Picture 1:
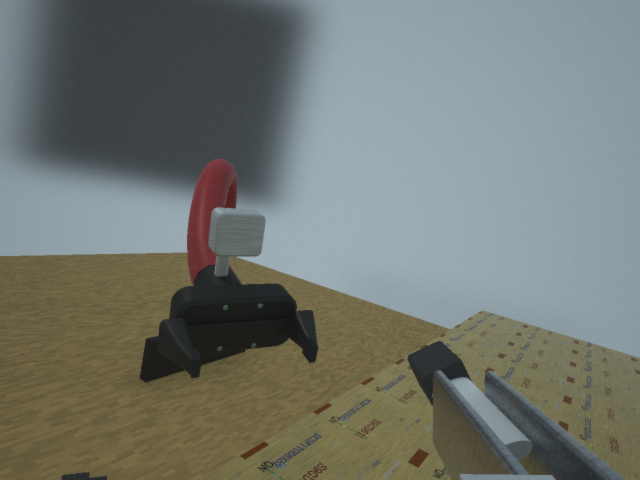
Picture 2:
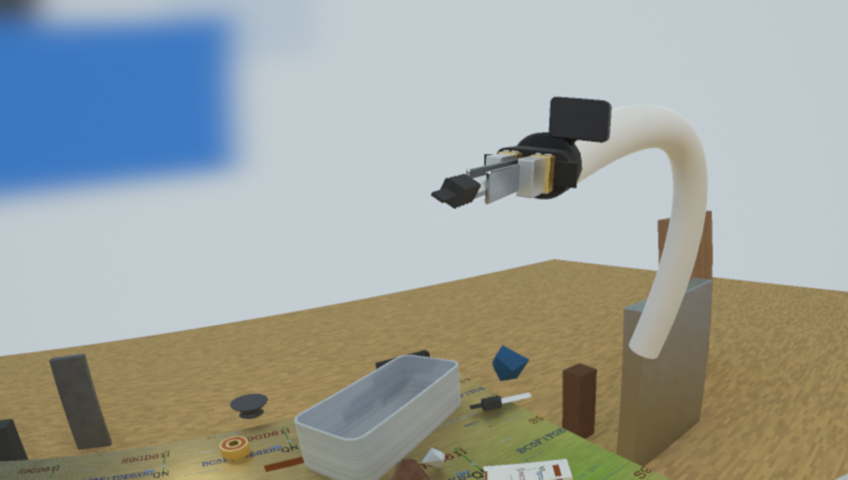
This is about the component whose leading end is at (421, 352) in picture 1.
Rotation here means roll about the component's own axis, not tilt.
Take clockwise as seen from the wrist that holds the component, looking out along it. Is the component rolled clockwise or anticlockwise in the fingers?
anticlockwise

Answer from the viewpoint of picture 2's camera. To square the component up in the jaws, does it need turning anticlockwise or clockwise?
anticlockwise

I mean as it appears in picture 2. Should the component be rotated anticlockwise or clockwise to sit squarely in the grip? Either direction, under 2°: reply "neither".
anticlockwise
